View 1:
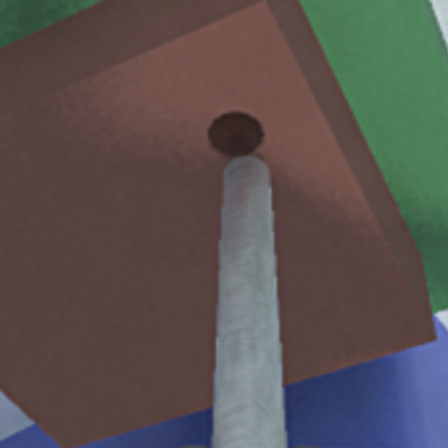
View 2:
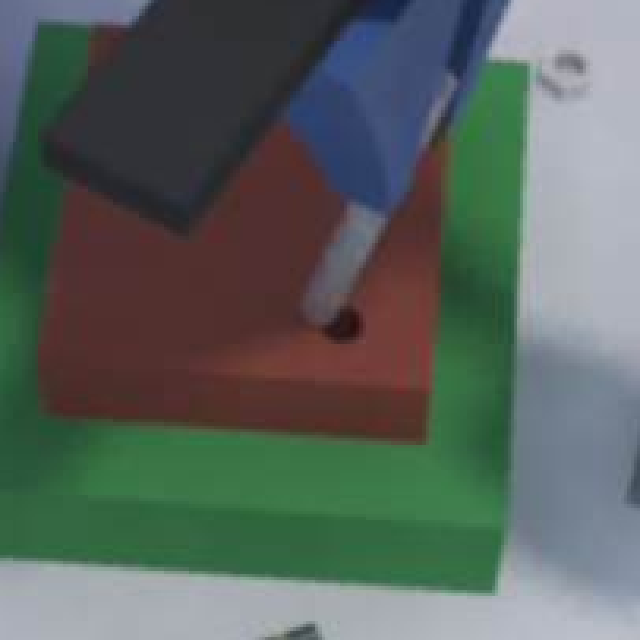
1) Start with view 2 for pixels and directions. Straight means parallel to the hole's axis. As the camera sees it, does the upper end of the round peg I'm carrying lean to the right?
Yes
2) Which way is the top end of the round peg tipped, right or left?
It's tipped right.
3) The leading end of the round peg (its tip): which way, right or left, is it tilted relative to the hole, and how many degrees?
Left, 12°
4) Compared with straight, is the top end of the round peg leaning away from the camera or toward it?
Toward
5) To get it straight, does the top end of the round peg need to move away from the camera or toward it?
Away
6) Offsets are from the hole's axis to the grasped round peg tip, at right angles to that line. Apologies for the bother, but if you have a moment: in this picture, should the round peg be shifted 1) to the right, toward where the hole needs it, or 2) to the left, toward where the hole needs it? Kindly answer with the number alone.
1
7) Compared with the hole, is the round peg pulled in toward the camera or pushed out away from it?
Pushed out
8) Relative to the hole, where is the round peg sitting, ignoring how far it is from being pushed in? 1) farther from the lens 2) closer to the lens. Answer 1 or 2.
1
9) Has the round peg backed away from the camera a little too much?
Yes
